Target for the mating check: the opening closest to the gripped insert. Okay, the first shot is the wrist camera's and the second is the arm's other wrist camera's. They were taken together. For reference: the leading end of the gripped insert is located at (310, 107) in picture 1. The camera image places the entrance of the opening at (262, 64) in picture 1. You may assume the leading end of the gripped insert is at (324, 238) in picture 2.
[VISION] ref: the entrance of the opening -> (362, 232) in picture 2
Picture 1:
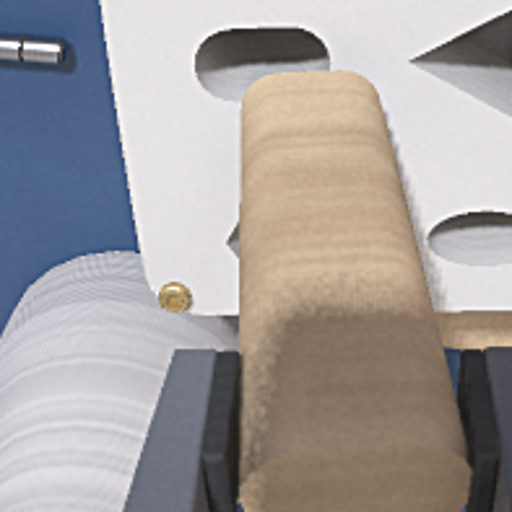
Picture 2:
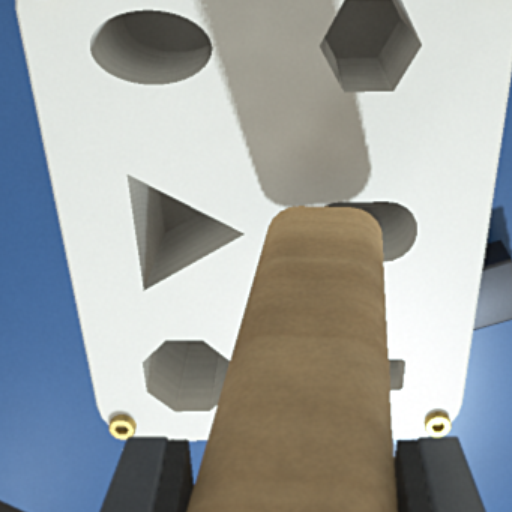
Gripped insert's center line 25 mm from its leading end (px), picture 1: (320, 190)
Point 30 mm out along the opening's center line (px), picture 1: (246, 151)
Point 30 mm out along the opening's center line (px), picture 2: (377, 308)
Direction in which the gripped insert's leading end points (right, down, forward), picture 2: [0.08, -0.54, 0.84]
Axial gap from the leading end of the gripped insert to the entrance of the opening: 10 mm
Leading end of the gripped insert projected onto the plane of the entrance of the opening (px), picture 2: (322, 217)
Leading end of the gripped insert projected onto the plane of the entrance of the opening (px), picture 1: (312, 81)

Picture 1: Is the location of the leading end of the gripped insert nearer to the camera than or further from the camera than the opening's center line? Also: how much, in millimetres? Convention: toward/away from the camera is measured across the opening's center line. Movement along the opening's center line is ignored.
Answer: 2 mm further

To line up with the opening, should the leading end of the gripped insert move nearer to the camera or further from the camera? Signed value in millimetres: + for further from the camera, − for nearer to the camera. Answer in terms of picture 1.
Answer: -2

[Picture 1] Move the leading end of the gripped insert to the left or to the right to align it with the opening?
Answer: Left

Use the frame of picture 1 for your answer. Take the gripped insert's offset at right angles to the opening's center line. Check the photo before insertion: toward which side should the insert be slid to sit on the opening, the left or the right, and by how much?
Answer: The left, 8 mm

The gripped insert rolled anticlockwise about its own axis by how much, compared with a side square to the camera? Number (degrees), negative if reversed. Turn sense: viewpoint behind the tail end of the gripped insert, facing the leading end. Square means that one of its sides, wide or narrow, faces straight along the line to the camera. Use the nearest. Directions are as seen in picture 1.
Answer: -5

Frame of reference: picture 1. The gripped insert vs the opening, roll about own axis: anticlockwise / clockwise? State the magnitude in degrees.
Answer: 1 deg clockwise

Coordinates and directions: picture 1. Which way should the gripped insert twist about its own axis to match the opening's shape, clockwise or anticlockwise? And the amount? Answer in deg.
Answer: 1 deg anticlockwise
